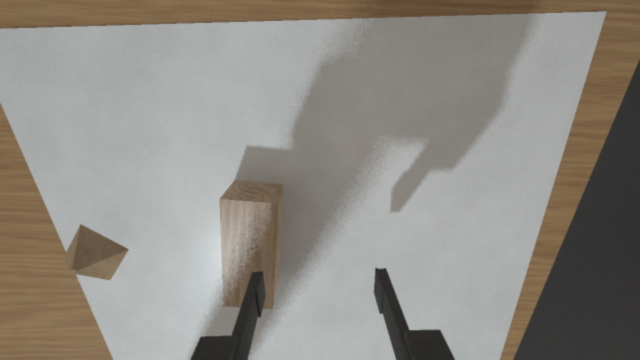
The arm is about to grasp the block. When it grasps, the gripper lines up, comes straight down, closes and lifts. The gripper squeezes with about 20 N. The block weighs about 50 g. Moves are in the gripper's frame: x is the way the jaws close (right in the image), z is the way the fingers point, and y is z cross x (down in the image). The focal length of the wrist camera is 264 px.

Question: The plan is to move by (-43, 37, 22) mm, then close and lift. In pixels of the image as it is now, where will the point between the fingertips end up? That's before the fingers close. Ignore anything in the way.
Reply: (261, 301)

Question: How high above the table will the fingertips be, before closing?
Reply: 20 mm

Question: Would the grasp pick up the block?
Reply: Yes.
